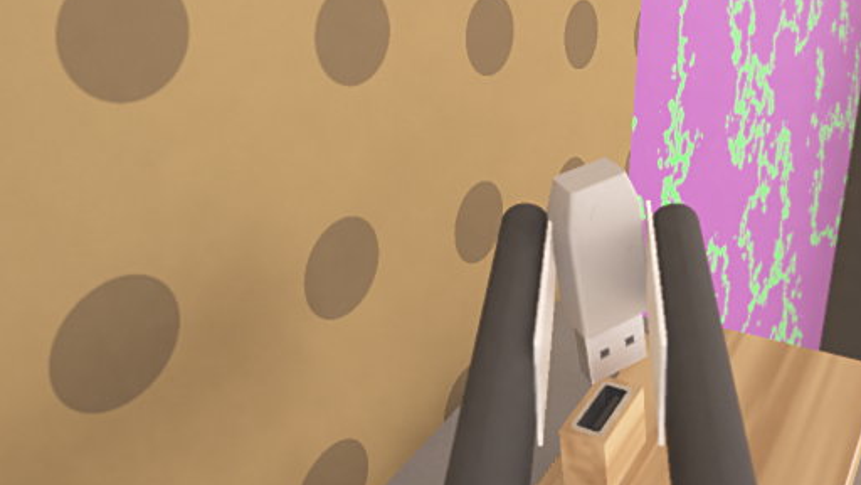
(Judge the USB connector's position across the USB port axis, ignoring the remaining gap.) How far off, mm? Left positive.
-2.7 mm
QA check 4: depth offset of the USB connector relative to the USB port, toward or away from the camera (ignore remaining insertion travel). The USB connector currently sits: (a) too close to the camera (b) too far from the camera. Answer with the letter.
a
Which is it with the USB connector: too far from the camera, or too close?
Too close to the camera, 2.1 mm.
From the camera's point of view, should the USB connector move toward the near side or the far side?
Toward the far side.
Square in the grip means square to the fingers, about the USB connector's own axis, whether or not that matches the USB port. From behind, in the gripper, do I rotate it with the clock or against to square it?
with
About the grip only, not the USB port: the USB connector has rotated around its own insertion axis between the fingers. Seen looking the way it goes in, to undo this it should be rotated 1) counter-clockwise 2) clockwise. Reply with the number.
2
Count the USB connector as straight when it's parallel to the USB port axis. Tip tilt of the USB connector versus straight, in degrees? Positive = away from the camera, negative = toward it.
+5°
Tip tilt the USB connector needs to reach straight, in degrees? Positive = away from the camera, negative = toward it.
-5°
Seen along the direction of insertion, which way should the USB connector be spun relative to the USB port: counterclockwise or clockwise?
It should be spun counterclockwise.
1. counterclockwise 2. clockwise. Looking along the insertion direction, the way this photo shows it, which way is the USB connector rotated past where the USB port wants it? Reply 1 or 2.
2
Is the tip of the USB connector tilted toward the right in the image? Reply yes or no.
yes
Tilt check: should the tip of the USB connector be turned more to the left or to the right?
left
